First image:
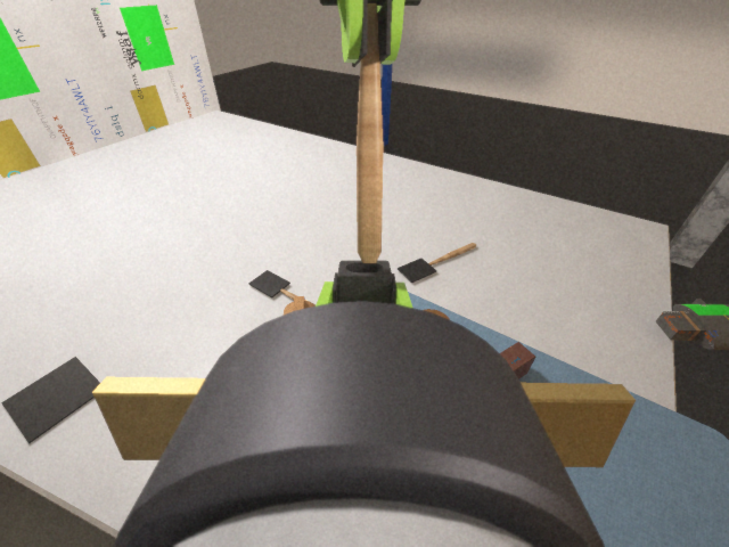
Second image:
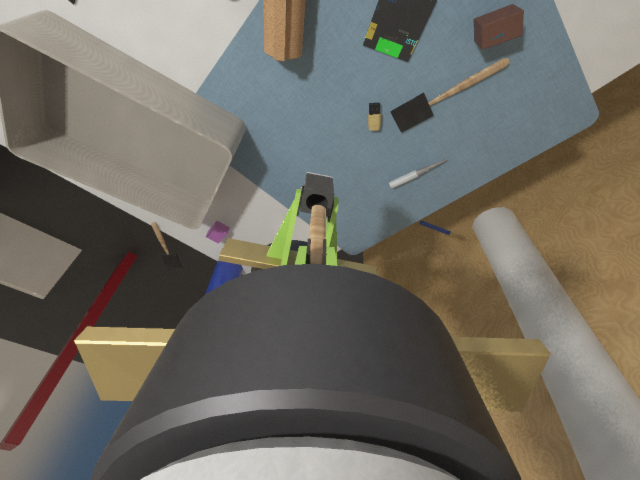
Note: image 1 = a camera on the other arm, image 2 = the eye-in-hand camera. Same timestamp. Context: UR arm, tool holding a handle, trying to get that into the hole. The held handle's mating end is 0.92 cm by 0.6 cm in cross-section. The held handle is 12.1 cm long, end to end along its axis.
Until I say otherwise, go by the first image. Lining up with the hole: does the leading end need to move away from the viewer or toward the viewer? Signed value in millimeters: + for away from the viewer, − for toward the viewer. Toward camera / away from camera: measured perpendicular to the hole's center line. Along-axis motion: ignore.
1.9

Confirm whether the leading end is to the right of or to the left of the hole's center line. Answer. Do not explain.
right

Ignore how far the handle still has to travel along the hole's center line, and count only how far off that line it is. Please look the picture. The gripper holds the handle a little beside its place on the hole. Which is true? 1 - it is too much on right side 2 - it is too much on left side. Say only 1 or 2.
1

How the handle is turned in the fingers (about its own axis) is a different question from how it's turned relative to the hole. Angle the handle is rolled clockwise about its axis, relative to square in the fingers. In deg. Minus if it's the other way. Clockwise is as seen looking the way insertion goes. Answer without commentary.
9.5

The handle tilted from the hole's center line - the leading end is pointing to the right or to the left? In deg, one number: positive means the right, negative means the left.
0.4
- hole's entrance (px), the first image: (364, 267)
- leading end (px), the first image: (369, 261)
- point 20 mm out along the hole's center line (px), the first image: (364, 216)
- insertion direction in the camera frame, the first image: [-0.01, 0.94, 0.35]
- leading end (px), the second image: (318, 207)
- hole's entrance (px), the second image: (317, 202)
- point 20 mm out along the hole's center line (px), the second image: (316, 214)
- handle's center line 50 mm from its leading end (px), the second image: (317, 243)
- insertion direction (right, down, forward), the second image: [0.01, -0.45, 0.89]
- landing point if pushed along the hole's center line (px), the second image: (319, 205)
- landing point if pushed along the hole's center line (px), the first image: (369, 269)

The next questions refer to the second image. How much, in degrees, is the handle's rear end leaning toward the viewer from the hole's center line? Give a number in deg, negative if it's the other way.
0.0
